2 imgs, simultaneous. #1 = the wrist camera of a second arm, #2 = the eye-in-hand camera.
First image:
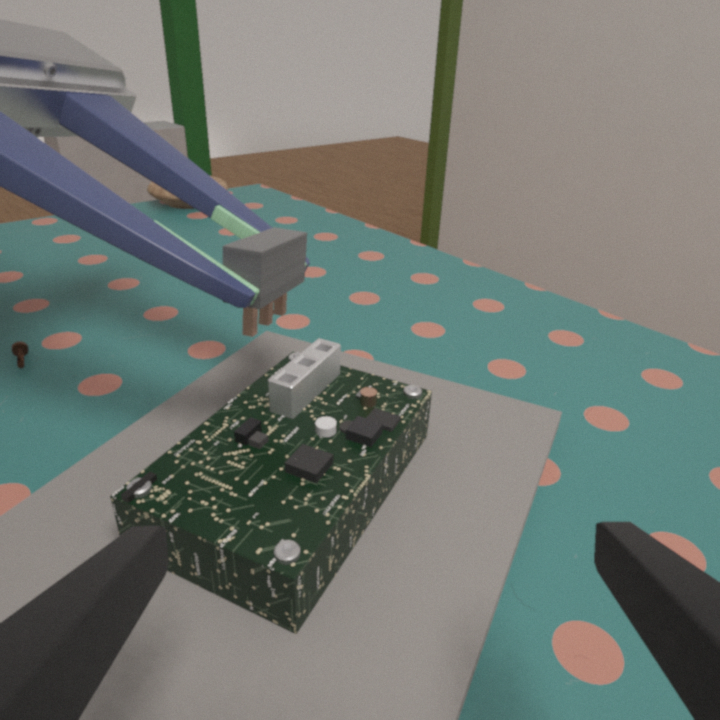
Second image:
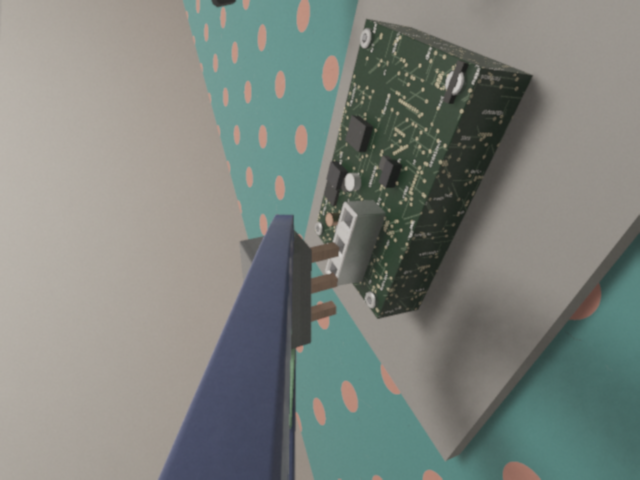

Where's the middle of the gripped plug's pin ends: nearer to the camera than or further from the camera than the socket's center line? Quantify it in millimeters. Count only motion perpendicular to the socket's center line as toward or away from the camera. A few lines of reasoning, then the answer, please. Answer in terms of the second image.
The second image: leading end at x=335, y=279, socket at x=339, y=245
The first image: leading end at x=265, y=323, socket at x=306, y=360
Let g be the gap along the axis, d the offset away from the second image's camera, and s the offset downward in the second image
s ≈ 11.6 mm
In the second image it looks 2.6 mm out along the axis: 0.87 g + 0.5 d - 0.02 s = 2.6
In the first image it looks -13.9 mm across the axis (right is positive): 0.98 d - 0.21 s = -13.9
Solving: g = 10.0 mm, d = -11.7 mm
So: Nearer, 11.7 mm
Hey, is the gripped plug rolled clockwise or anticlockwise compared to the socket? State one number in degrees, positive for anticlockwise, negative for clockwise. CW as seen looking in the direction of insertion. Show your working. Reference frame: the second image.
Across its leading end, its midline runs from x=333, y=311 to x=336, y=244
Matched to the socket, that would run from x=331, y=307 to x=339, y=248
So it's rolled about 9° anticlockwise
So: 9
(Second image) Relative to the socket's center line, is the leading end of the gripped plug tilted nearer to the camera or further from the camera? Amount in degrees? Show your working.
If it were straight, the gripped plug would be seen about 61° from end-on
It's seen about 67° from end-on
Its back end leans 67 - 61 = 6° further from the camera, so its leading end points nearer to the camera
So: Nearer, 6°
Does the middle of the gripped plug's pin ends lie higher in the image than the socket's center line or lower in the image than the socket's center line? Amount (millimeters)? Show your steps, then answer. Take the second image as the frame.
Leading end at x=335, y=279, socket at x=339, y=245
Gap along the axis ≈ 10.1 mm
Pushed straight in, it lands at x=360, y=275
Its miss has a component of 32.1 px toward the bottom of the picture
Scale that way ≈ 2.77 px/mm
Offset = 32.1 / 2.77 = 11.6 mm
So: Lower, 11.6 mm
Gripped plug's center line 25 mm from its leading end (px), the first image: x=267, y=252
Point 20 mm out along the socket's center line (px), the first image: x=305, y=308
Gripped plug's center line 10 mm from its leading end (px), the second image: x=308, y=286
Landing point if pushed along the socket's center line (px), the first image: x=266, y=348
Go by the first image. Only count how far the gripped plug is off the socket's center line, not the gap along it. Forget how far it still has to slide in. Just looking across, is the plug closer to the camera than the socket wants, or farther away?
farther away
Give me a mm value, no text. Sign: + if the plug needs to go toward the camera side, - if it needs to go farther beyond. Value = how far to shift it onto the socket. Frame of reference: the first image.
9.5
